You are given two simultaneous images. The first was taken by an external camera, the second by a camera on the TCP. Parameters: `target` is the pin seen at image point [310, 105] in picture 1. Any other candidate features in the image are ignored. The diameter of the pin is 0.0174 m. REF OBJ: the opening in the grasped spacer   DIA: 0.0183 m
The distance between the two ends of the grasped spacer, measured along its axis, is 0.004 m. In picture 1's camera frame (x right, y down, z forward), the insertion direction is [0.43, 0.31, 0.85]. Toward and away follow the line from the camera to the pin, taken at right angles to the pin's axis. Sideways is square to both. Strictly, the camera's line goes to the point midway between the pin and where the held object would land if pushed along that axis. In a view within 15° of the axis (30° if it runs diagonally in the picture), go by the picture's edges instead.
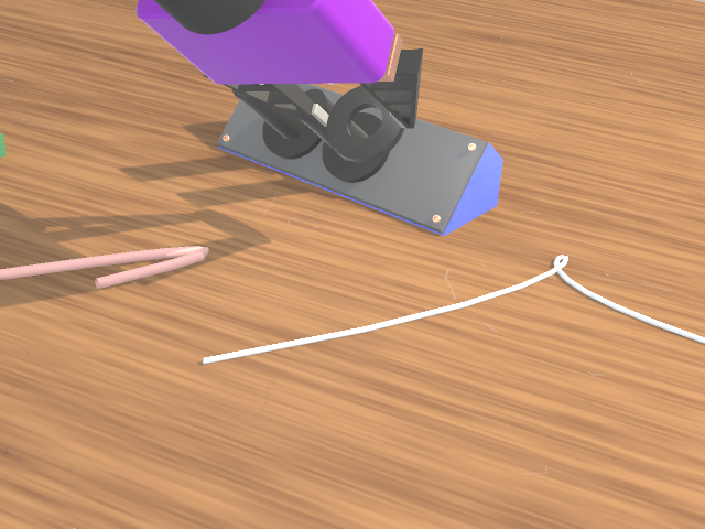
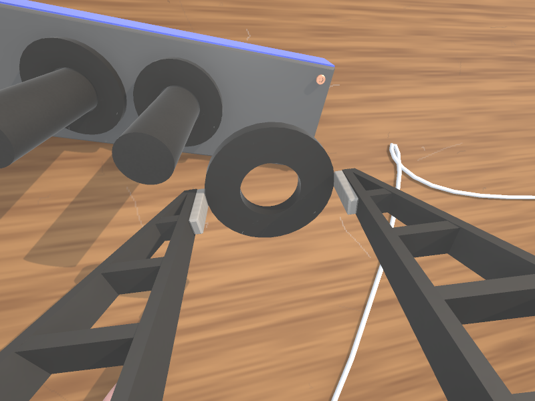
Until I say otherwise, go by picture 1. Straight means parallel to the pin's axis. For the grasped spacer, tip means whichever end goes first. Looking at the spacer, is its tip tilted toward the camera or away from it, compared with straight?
away

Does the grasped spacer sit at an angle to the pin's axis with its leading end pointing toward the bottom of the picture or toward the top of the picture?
Down

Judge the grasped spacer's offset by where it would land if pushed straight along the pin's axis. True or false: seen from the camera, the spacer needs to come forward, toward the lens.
False

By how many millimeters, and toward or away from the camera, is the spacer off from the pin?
36 mm toward the camera.

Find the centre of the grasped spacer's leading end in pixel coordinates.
[367, 125]

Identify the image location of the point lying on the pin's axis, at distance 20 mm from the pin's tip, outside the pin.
[291, 86]

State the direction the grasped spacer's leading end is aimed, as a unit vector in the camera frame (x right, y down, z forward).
[0.38, 0.33, 0.86]

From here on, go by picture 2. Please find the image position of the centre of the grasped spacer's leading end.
[269, 182]

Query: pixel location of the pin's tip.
[144, 160]

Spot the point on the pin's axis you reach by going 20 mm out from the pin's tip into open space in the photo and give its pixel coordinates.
[116, 201]

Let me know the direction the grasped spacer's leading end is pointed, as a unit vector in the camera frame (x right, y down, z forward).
[-0.12, -0.58, 0.81]

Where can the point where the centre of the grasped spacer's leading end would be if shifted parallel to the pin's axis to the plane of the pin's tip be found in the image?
[268, 177]

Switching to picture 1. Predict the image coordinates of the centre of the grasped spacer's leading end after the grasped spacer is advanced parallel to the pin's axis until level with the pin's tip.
[370, 127]
